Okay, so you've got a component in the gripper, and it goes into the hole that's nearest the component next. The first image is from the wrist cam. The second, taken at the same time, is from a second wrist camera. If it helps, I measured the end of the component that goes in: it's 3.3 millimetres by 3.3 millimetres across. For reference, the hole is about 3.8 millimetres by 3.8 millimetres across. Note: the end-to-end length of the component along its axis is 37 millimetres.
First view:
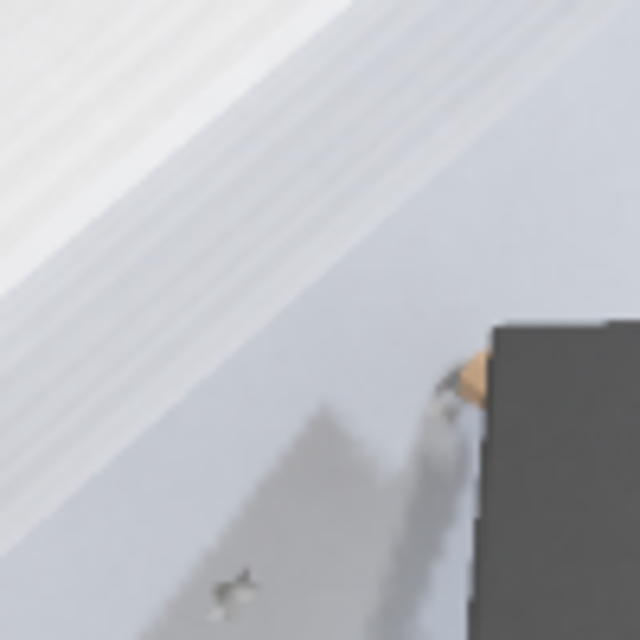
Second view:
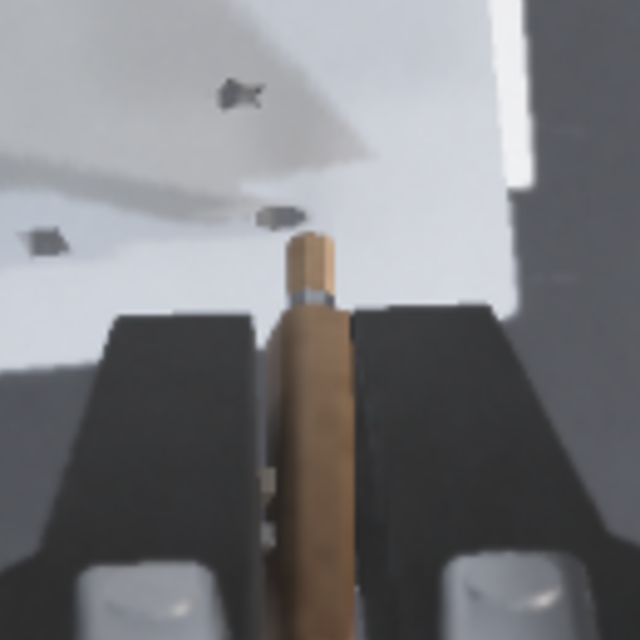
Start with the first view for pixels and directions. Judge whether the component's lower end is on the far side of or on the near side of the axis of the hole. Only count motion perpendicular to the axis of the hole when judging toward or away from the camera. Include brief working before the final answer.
The first view: leading end at [478, 372], hole at [453, 395]
The second view: leading end at [310, 241], hole at [279, 218]
Let g be the gap along the axis, d the offset away from the first view's camera, and s the offset downward in the first view
s ≈ -2.0 mm
In the first view it looks 0.4 mm out along the axis: 0.83 g + 0.55 d = 0.4
In the second view it looks 2.2 mm across the axis (right is positive): -0.88 d - 0.47 s = 2.2
Solving: g = 1.4 mm, d = -1.4 mm
Answer: near side

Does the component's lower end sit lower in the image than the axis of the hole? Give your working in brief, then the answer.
Leading end at [478, 372], hole at [453, 395]
Gap along the axis ≈ 1.4 mm
Pushed straight in, it lands at [462, 360]
Its miss has a component of 33.4 px toward the top of the picture
Scale that way ≈ 16.83 px/mm
Offset = 33.4 / 16.83 = 2.0 mm
Answer: no
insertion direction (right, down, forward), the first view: [-0.70, -0.54, 0.47]
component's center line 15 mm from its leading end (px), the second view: [309, 437]
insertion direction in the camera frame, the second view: [-0.02, -0.94, 0.35]
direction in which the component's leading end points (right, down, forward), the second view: [0.02, -0.95, 0.31]
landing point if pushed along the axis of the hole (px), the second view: [309, 223]

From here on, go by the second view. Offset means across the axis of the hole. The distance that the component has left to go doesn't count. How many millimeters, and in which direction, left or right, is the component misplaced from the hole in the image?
2.2 mm, right
